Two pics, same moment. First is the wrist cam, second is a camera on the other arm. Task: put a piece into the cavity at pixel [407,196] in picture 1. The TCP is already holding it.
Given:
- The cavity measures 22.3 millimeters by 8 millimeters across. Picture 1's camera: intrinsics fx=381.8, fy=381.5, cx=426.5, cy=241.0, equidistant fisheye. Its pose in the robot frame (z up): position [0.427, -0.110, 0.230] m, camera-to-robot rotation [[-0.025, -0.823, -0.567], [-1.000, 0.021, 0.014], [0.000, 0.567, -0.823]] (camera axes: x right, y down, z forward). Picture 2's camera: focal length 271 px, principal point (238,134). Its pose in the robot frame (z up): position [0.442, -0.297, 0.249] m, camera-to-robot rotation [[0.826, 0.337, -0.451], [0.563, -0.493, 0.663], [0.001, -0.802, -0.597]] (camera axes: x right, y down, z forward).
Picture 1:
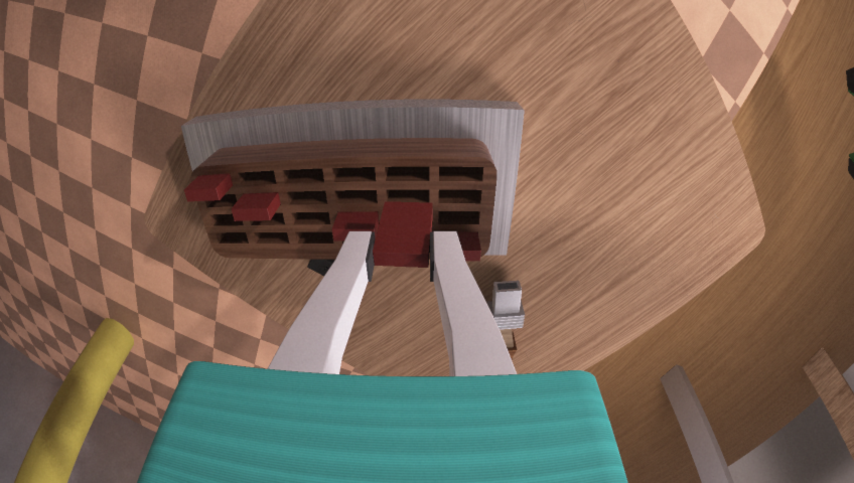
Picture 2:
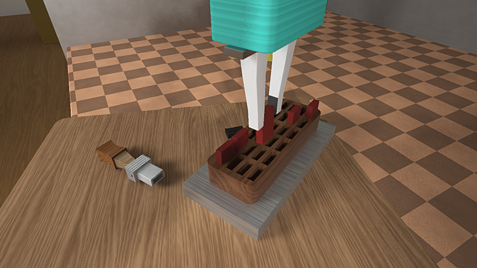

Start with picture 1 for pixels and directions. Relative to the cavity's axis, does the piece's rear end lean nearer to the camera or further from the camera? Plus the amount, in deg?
7 deg further

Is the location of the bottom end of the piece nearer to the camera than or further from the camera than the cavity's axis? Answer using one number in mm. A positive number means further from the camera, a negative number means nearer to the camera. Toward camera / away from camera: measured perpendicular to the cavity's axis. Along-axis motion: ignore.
-6.7

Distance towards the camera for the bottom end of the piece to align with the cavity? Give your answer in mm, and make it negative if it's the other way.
-6.7

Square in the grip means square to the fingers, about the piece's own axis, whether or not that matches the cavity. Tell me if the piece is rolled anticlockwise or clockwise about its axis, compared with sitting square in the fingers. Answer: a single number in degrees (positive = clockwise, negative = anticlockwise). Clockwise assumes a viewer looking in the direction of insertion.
0
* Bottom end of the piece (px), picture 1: (408,208)
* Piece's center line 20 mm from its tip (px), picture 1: (404,236)
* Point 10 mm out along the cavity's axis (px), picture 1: (406,205)
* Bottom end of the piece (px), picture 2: (265,139)
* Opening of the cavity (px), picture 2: (259,153)
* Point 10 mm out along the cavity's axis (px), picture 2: (260,146)
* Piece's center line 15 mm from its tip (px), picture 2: (265,126)
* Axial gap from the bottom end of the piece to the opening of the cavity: 24.2 mm
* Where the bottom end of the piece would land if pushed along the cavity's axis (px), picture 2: (263,156)
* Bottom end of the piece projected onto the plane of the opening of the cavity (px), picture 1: (410,185)
